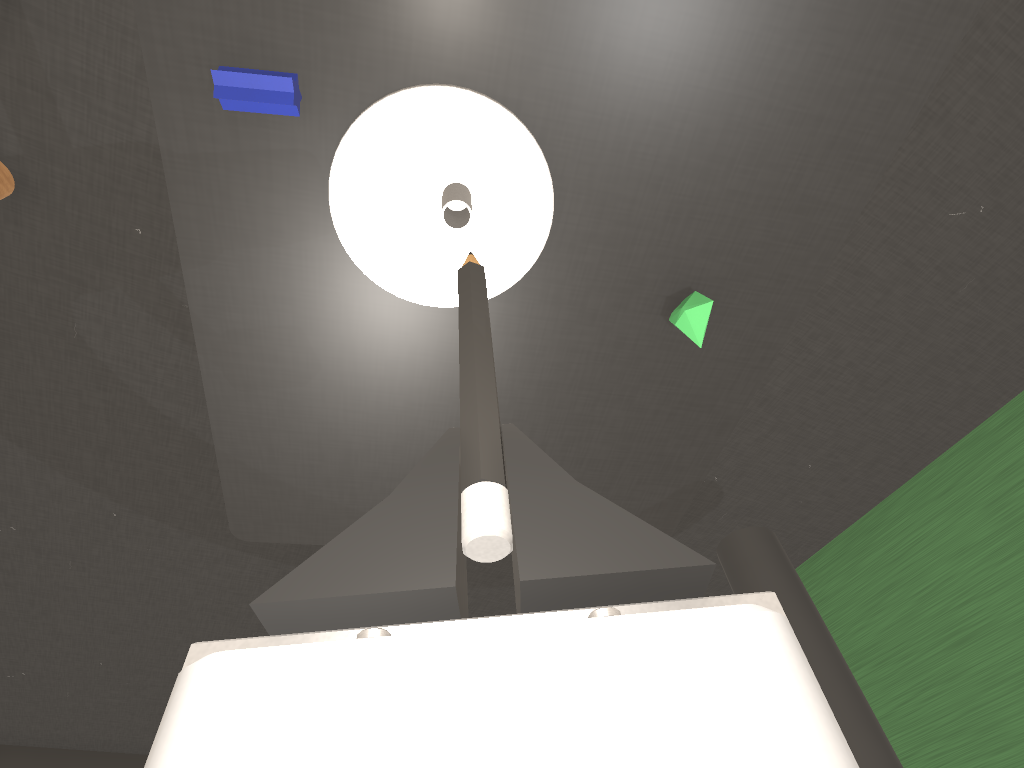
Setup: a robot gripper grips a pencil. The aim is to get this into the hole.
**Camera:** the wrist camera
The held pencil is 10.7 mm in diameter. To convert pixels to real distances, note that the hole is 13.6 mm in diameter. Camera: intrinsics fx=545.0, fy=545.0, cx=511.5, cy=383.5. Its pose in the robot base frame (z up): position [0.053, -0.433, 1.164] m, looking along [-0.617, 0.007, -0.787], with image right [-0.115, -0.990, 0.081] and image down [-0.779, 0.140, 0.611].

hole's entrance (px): [456, 215]
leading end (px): [470, 253]
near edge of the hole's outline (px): [456, 202]
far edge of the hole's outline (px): [457, 228]
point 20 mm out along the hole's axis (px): [456, 230]
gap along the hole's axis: 79 mm
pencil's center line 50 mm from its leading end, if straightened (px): [474, 321]
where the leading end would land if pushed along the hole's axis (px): [467, 186]
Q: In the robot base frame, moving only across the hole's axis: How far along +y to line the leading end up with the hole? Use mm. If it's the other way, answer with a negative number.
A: 8
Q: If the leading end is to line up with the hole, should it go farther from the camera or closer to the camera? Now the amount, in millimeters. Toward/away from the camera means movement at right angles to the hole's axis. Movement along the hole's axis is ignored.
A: farther, 15 mm
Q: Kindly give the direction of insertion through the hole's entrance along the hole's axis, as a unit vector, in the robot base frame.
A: [0.00, 0.00, -1.00]
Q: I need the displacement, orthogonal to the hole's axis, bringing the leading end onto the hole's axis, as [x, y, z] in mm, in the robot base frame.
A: [-14.0, 7.8, 0.0]
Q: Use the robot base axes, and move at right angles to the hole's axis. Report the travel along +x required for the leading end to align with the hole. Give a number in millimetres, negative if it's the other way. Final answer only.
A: -14
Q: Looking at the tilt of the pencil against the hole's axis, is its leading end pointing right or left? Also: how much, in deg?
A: 0°
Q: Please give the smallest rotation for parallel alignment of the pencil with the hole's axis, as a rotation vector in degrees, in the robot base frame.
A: [0, 0, 0]
